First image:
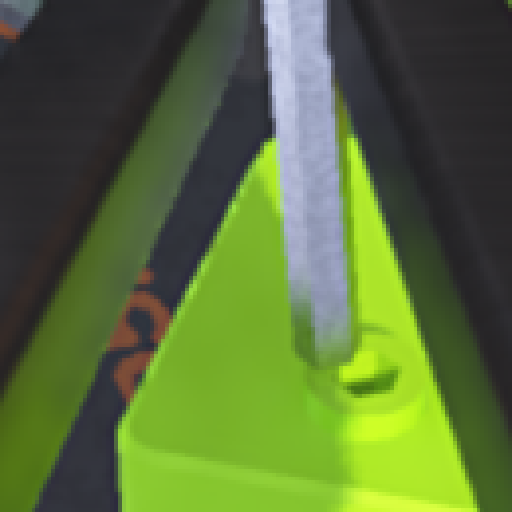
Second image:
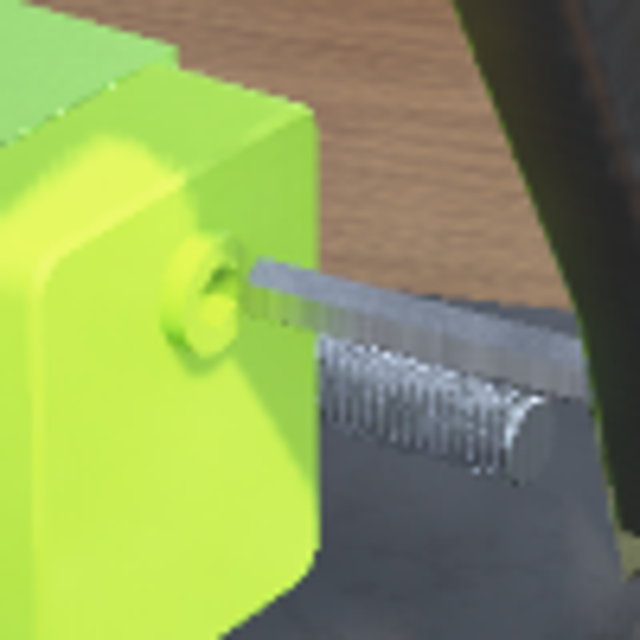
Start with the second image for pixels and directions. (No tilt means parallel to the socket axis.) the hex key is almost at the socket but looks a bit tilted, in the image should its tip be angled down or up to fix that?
its tip should be angled up.
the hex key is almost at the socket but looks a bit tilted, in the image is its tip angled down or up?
its tip is angled down.
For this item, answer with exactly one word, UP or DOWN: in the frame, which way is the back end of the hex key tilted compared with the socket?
UP
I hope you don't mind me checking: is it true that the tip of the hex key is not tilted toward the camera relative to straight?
No
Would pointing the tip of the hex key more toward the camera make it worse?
Yes
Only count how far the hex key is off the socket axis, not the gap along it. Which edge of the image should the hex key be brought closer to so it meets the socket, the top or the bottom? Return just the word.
bottom
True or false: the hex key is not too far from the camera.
False
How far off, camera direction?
2.6 mm too far from the camera.
